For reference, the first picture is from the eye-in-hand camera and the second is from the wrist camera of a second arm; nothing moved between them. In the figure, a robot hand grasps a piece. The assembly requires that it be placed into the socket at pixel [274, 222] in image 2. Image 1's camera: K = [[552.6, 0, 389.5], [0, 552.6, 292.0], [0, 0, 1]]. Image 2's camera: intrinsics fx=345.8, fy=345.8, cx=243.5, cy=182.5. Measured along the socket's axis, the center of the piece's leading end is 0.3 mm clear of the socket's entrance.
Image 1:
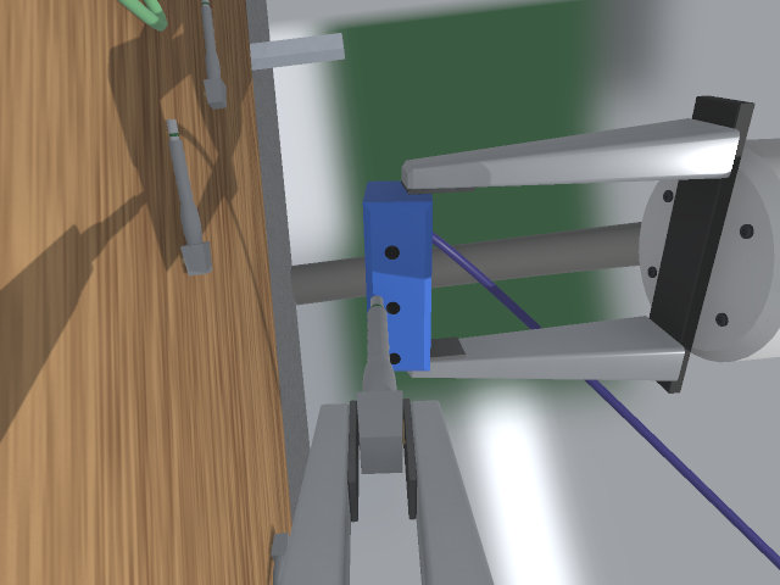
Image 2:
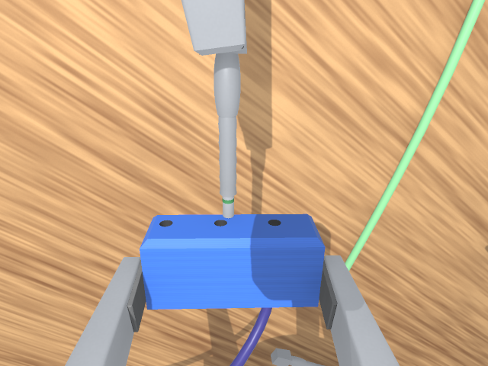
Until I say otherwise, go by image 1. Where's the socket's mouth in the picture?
(392, 252)
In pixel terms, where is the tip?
(376, 301)
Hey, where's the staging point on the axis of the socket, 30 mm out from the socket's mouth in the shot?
(390, 292)
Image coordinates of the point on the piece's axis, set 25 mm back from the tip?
(377, 338)
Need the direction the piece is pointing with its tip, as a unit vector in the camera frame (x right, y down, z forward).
[-0.04, -0.43, 0.90]
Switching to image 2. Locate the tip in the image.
(228, 215)
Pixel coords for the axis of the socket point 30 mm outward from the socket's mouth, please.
(278, 145)
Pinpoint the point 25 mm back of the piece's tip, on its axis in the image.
(227, 154)
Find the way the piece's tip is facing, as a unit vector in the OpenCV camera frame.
[-0.01, 0.90, 0.44]
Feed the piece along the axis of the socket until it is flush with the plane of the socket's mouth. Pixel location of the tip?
(228, 216)
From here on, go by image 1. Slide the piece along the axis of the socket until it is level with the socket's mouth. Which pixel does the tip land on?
(376, 300)
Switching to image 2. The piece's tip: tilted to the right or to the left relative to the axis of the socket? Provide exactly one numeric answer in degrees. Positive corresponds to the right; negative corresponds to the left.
-0.2
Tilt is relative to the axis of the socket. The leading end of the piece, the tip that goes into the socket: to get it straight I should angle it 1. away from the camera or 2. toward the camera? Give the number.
2
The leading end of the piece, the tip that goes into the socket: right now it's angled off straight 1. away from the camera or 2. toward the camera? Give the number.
1
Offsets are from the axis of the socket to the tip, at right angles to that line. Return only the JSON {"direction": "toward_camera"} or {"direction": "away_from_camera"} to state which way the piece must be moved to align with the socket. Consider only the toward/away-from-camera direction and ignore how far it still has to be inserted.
{"direction": "toward_camera"}
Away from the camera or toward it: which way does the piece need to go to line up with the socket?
toward
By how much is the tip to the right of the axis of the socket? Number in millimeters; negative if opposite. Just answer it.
-17.6
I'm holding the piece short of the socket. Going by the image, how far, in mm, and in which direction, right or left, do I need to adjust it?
17.6 mm, right
